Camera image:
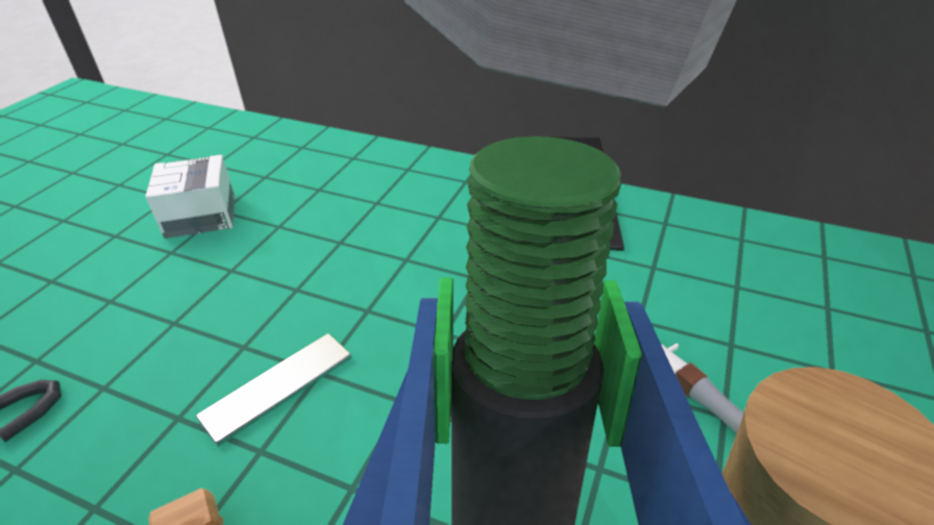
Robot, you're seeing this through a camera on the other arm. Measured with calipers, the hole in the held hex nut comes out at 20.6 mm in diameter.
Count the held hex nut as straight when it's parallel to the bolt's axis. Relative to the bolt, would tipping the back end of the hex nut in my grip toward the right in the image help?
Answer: No
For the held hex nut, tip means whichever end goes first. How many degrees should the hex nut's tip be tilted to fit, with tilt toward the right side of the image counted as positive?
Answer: 11°
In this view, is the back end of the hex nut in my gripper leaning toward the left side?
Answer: No
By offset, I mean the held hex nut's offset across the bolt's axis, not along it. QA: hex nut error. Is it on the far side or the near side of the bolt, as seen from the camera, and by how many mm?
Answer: Far side, 3 mm
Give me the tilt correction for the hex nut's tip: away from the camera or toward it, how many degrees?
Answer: Toward the camera, 3°
